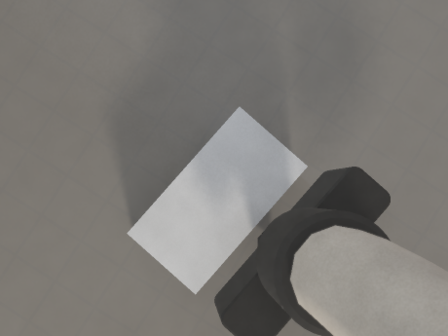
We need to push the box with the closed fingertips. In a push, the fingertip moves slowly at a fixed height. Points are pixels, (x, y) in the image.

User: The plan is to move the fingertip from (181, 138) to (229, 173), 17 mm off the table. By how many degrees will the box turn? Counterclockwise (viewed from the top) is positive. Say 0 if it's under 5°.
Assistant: -22
